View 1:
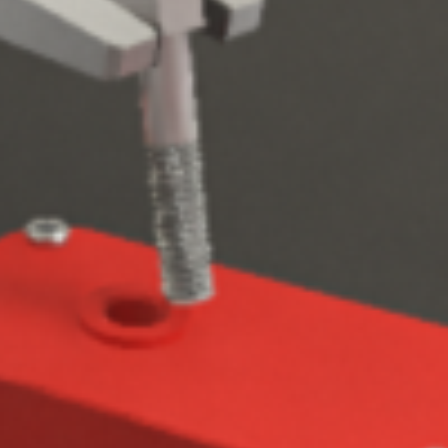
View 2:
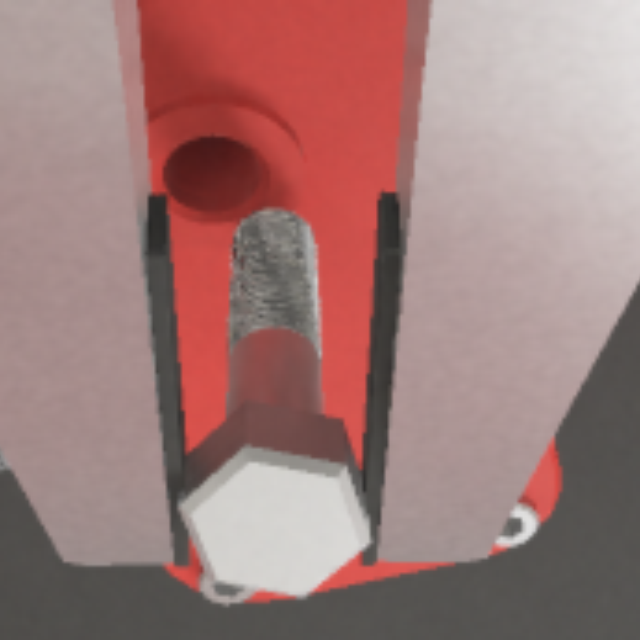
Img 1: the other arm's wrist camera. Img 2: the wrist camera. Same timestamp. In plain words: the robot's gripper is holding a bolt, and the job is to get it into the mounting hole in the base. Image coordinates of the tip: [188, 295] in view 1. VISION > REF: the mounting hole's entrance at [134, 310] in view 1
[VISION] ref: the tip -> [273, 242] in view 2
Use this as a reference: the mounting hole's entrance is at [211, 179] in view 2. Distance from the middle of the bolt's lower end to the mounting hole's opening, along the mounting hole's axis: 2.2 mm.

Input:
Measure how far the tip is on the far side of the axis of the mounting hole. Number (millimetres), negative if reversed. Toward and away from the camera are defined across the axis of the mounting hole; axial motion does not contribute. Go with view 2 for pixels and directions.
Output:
4.3
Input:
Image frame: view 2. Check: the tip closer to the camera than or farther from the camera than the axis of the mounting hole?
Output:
Farther
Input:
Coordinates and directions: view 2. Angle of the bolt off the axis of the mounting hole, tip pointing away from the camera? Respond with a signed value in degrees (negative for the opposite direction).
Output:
10.8
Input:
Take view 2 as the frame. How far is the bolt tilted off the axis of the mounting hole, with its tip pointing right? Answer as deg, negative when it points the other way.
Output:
0.9
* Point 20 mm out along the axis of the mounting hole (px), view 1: [141, 153]
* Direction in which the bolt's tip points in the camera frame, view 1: [0.07, 0.96, 0.26]
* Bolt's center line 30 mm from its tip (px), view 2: [275, 455]
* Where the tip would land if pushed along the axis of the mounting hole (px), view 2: [273, 225]
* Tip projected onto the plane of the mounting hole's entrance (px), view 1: [187, 311]
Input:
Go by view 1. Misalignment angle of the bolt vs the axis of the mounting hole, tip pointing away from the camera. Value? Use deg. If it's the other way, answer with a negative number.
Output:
-6.8
